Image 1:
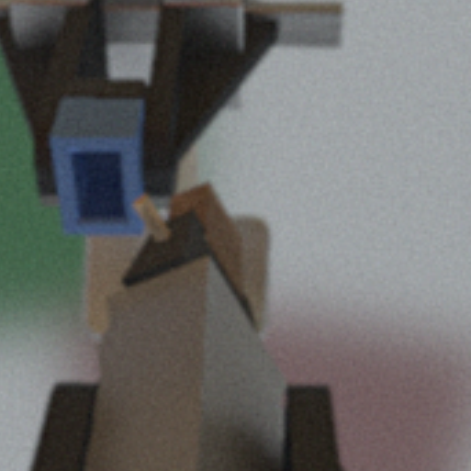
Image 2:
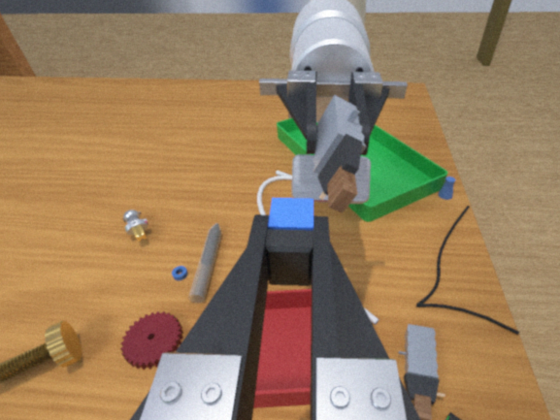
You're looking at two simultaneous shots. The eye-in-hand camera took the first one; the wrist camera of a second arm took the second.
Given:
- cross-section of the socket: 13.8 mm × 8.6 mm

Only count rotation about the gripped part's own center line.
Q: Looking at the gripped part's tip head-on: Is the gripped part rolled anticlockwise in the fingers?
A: no

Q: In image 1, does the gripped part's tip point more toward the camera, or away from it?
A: away

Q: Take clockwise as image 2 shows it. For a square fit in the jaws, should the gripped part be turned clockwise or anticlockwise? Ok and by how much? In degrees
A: anticlockwise, 26°

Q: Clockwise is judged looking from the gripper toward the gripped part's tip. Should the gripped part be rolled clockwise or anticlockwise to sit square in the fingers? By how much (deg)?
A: clockwise, 26°

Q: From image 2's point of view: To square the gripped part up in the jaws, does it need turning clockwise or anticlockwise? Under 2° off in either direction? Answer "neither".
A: anticlockwise

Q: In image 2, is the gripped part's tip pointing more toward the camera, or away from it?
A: toward
